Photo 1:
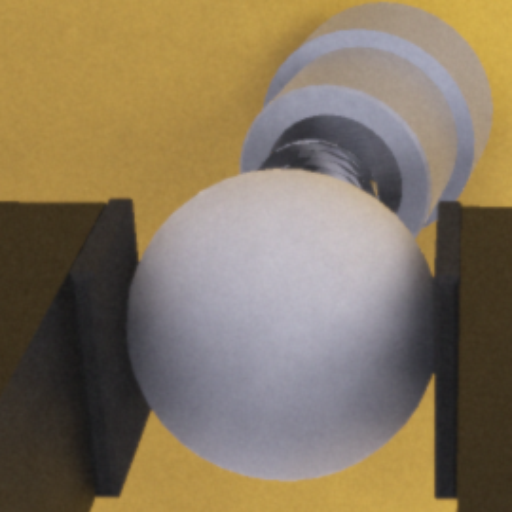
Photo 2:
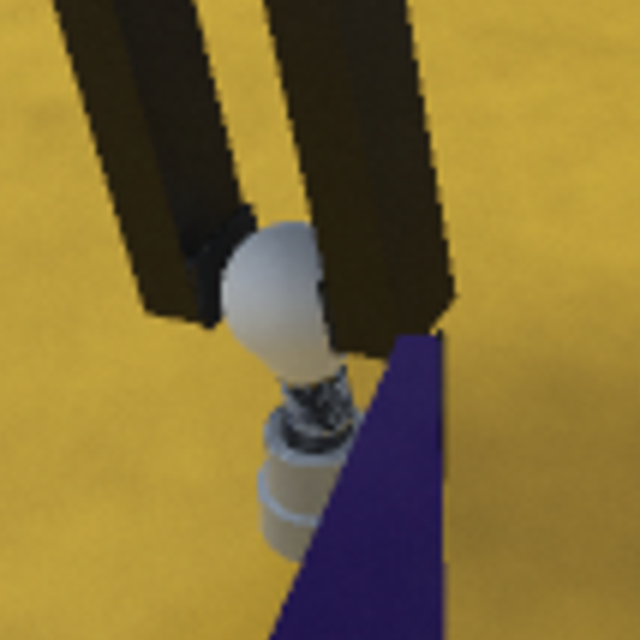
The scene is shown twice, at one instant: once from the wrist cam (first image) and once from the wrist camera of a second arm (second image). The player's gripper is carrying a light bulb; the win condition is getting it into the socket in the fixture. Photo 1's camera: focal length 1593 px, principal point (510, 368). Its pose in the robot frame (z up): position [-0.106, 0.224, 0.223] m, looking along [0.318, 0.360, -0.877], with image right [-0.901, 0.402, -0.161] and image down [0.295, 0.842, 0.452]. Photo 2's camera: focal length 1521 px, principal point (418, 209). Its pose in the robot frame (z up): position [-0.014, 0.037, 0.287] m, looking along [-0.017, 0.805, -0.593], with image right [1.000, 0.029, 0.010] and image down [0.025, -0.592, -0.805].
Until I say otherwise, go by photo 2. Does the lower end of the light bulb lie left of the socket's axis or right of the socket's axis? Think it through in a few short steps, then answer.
Leading end at (322, 417), socket at (315, 427)
Gap along the axis ≈ 3.0 mm
Pushed straight in, it lands at (323, 427)
Its miss has a component of 7.2 px right
Scale that way ≈ 4.88 px/mm
Offset = 7.2 / 4.88 = 1.5 mm
=> right
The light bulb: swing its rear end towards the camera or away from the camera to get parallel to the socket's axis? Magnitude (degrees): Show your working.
If it were straight, the light bulb would be seen about 46° from end-on
It's seen about 52° from end-on
Its rear end leans 52 - 46 = 6° away from the camera, so its leading end points towards the camera
=> towards, 6 deg
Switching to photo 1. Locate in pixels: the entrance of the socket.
(334, 182)
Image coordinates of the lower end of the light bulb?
(315, 197)
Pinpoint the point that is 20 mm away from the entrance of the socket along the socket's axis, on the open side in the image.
(281, 253)
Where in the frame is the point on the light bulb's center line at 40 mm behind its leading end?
(274, 373)
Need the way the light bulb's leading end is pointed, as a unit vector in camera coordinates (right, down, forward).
[-0.02, -0.47, 0.88]
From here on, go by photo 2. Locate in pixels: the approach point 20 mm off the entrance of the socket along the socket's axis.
(312, 355)
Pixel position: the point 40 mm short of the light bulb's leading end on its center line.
(284, 254)
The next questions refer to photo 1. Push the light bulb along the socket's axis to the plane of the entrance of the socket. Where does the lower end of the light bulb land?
(323, 187)
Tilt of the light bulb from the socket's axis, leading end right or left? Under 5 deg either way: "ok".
left
